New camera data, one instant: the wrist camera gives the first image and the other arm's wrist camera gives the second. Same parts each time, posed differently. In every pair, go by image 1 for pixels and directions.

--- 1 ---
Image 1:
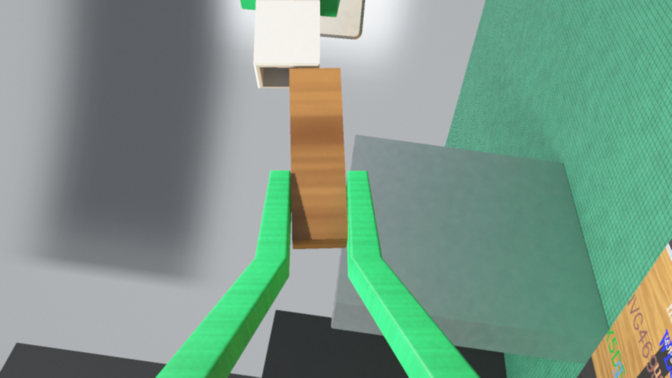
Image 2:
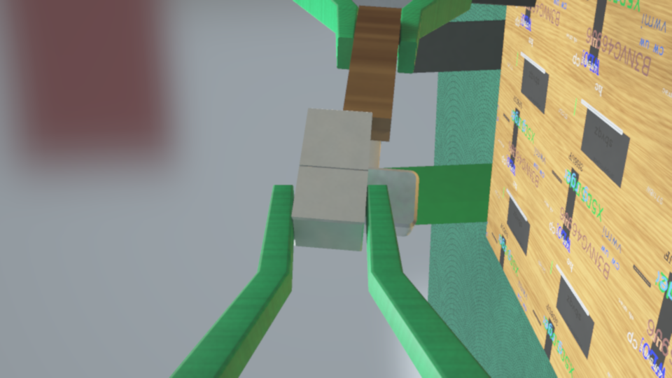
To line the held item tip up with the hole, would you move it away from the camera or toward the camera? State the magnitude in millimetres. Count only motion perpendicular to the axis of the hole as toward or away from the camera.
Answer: 1 mm away
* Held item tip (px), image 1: [314, 77]
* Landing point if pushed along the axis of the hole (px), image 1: [314, 76]

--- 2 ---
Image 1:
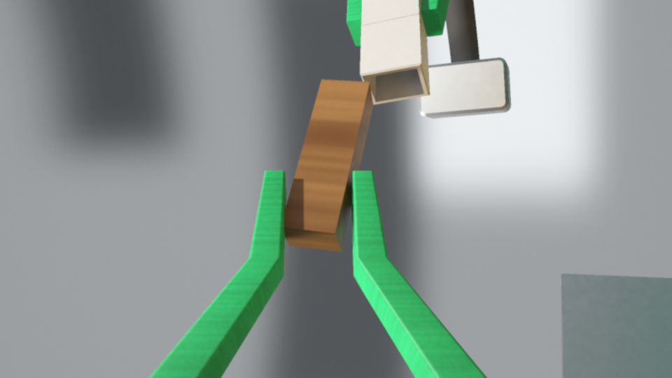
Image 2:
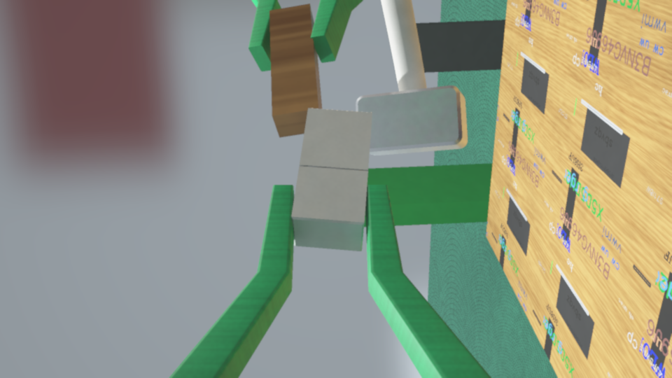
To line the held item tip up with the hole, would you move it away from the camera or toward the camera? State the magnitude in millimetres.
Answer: 2 mm away
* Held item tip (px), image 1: [347, 92]
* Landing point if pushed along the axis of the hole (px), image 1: [348, 80]
